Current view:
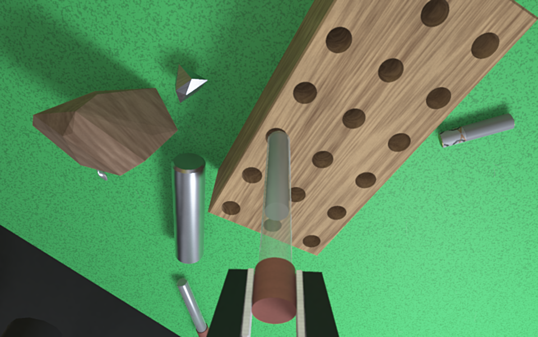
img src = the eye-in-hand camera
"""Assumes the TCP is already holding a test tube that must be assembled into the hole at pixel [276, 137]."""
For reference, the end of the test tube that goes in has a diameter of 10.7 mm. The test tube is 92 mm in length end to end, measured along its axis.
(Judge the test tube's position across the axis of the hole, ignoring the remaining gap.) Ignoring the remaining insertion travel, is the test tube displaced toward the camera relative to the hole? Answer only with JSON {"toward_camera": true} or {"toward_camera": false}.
{"toward_camera": true}

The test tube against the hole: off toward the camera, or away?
toward the camera

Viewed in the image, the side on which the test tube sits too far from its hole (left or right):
Right
